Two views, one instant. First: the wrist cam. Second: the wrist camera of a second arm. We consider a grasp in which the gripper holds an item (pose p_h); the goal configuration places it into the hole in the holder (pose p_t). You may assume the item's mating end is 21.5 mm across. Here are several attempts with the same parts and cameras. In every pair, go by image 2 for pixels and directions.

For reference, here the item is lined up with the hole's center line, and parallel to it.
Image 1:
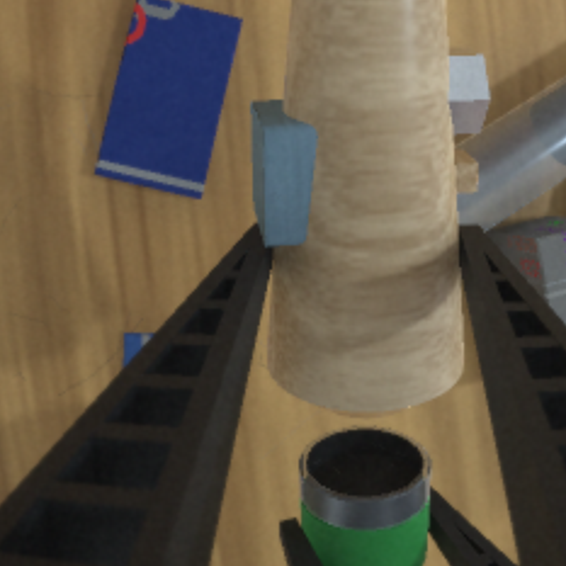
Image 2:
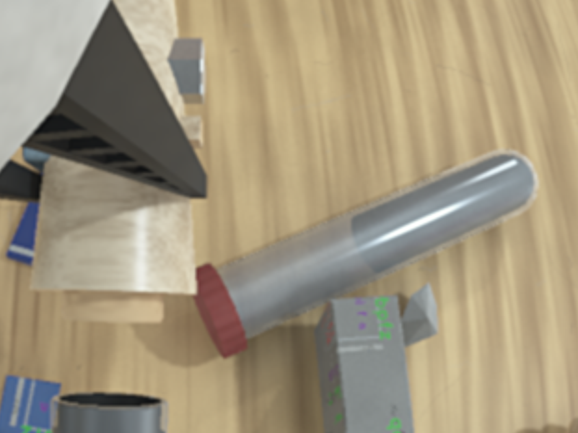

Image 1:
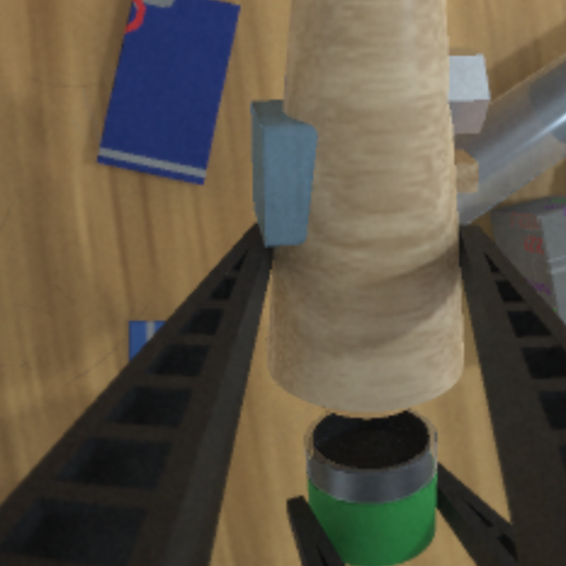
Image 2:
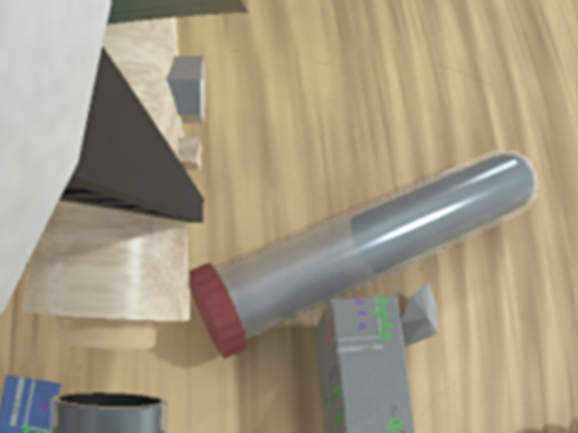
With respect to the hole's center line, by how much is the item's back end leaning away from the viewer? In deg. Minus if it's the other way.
-1
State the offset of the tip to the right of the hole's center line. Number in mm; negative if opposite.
-1
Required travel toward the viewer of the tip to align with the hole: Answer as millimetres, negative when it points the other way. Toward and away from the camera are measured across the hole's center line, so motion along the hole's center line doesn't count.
-1

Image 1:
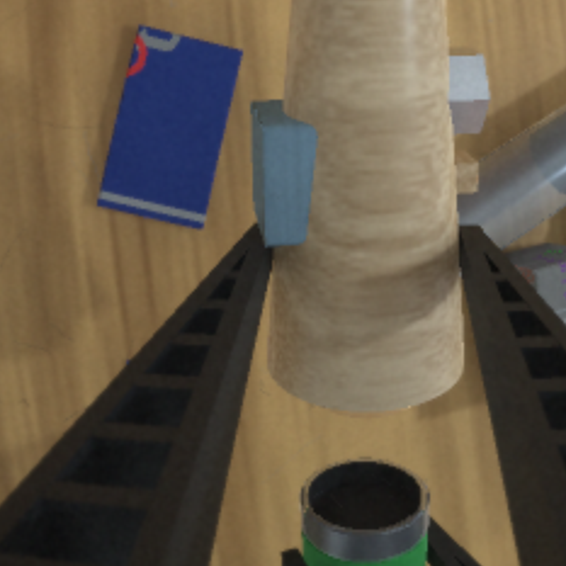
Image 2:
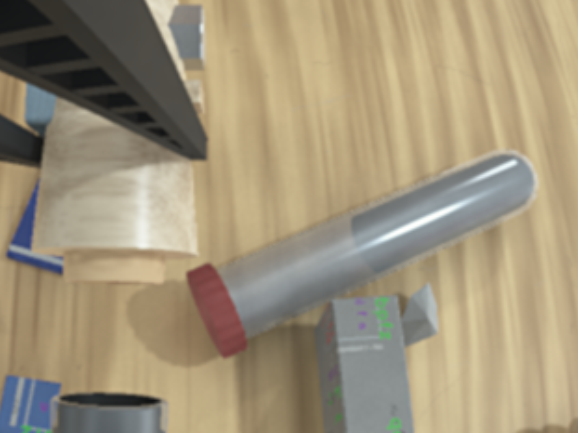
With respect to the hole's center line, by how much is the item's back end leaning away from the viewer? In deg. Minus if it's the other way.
0
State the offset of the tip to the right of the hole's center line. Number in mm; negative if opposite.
0
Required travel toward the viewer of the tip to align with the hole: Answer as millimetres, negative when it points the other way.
0

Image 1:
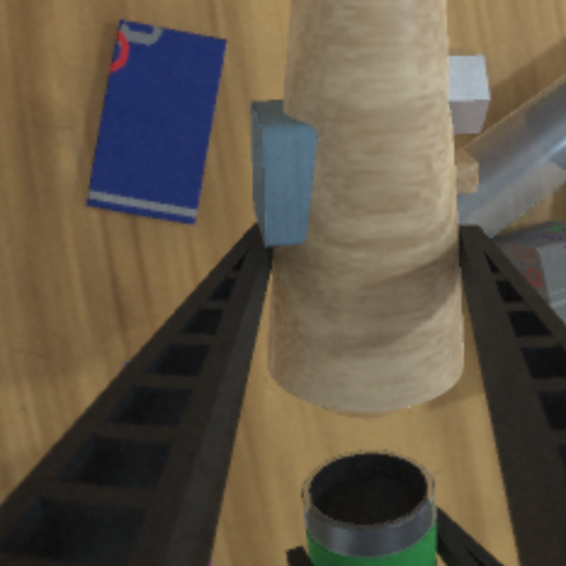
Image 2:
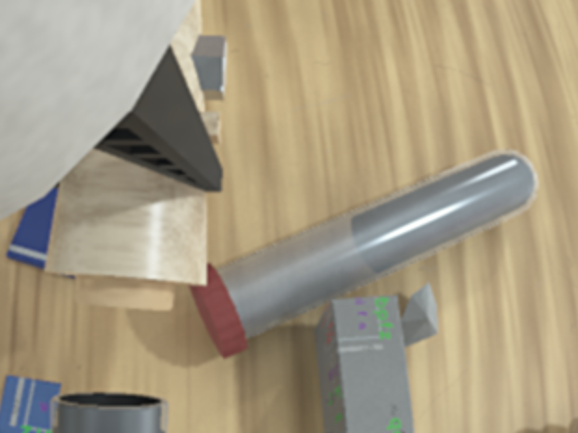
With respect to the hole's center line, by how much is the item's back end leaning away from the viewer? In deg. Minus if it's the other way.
-1
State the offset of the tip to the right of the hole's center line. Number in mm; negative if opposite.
2
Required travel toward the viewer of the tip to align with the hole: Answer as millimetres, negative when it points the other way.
4

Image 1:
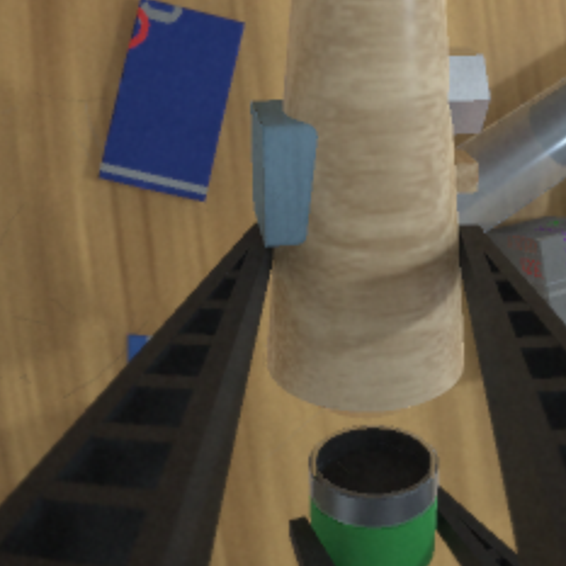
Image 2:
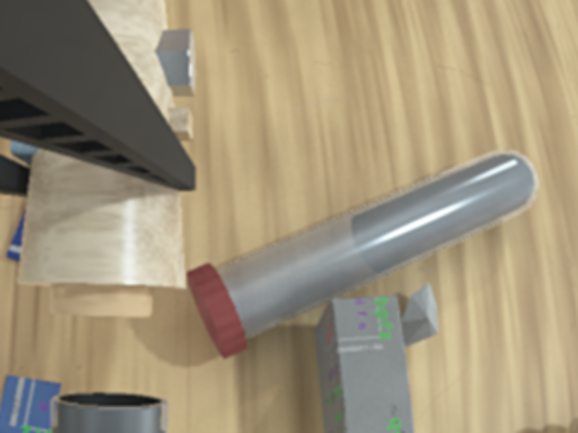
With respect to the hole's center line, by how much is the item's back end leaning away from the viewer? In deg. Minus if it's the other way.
0
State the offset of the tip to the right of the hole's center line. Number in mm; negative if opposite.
-2
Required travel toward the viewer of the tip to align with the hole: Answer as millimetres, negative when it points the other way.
-1
